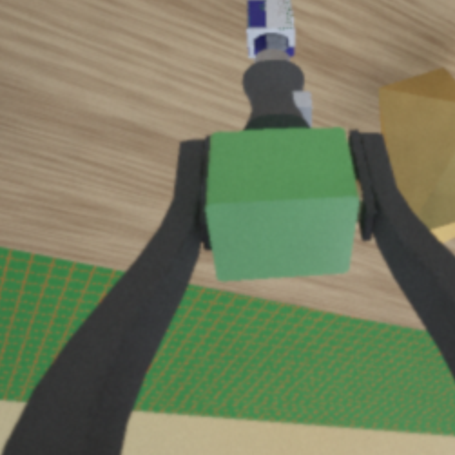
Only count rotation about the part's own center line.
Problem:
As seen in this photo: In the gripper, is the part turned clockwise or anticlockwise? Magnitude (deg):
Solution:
0°
